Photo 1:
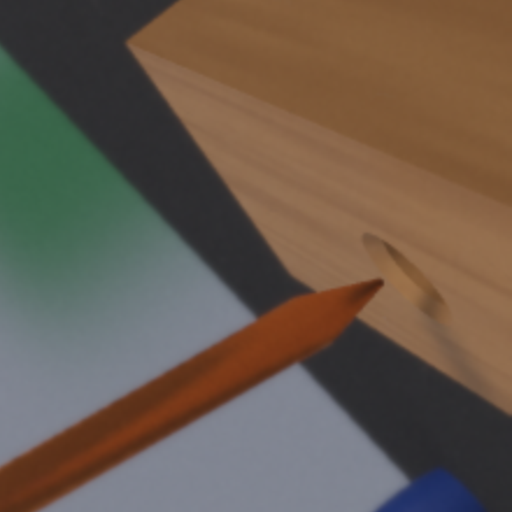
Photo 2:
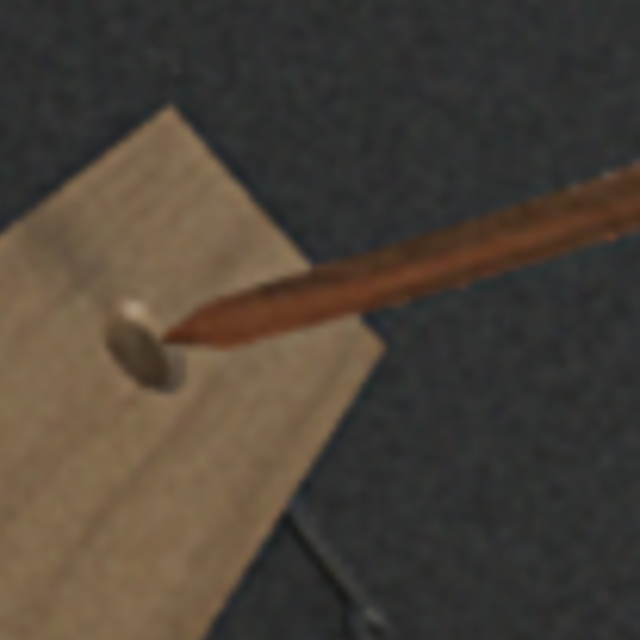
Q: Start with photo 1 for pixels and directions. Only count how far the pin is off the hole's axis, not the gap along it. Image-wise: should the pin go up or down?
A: Down
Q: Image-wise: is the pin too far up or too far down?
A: Too far up
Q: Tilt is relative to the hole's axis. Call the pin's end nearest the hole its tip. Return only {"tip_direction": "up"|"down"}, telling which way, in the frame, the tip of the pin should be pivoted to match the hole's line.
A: {"tip_direction": "up"}
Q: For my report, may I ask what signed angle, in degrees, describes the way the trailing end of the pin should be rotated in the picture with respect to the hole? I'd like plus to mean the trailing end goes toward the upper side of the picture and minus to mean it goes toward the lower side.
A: -5.1°
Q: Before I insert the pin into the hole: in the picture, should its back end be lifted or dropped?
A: Dropped
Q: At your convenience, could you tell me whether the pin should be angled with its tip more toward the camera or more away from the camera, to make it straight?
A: Toward
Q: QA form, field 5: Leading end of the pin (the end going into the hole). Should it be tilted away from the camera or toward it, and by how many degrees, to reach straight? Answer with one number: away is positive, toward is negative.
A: -17.4°
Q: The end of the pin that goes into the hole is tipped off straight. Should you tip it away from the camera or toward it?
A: toward
